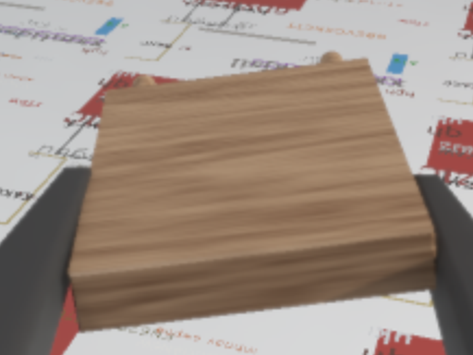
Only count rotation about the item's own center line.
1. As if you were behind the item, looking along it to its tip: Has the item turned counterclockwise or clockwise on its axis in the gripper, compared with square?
Counterclockwise

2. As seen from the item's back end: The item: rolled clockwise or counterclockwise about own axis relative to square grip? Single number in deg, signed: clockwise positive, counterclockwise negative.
-8
